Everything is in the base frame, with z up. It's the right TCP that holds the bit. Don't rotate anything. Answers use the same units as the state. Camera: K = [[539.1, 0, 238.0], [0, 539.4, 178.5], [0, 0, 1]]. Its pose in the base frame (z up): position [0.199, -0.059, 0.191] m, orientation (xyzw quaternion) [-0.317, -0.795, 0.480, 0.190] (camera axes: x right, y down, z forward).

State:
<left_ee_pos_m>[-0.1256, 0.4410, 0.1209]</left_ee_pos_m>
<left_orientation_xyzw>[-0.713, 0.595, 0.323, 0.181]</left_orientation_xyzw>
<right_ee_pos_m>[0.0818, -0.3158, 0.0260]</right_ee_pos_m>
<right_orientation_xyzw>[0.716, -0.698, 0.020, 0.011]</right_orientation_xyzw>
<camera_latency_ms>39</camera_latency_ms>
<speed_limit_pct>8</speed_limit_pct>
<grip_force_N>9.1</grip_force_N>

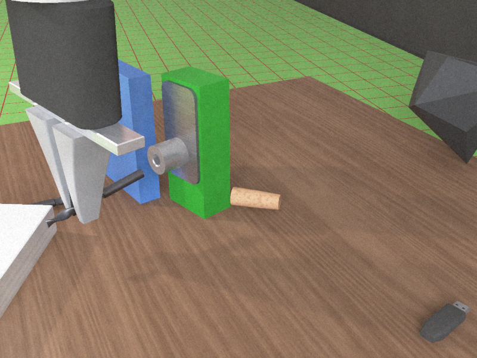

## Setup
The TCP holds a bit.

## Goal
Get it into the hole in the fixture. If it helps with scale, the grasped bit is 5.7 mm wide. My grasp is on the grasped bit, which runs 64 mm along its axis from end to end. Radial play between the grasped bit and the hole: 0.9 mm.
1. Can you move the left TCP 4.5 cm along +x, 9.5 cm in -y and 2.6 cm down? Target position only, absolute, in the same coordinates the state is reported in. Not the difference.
[-0.0806, 0.3460, 0.0949]
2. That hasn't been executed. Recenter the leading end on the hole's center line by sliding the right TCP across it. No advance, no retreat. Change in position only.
[0.0000, -0.0019, 0.0038]
